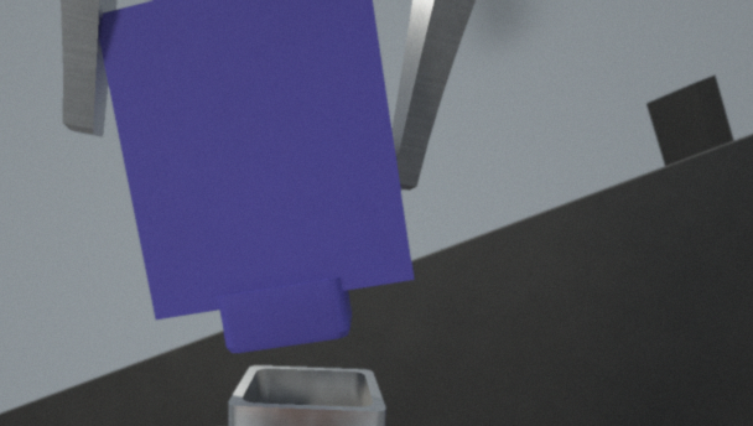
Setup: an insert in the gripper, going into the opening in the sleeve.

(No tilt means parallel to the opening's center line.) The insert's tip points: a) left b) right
b

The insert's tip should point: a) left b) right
a

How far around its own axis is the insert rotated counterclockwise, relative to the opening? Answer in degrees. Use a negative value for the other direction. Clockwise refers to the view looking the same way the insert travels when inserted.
-4

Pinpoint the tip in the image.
(295, 334)

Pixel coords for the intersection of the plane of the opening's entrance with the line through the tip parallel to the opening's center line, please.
(293, 385)

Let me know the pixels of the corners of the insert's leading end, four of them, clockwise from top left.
(228, 354), (254, 332), (350, 318), (347, 337)

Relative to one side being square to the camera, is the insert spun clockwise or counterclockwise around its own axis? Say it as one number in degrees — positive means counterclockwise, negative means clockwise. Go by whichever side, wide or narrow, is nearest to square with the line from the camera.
-9

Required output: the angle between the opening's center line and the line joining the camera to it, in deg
73

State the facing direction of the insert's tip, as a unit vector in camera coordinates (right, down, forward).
[0.17, 0.98, 0.09]

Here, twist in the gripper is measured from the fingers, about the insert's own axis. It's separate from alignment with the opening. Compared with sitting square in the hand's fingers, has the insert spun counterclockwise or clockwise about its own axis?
clockwise

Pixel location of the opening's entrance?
(309, 385)

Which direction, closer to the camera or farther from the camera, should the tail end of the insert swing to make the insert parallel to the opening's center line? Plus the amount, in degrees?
1 degree closer

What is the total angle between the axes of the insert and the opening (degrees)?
11

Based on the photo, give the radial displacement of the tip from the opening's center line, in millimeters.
4
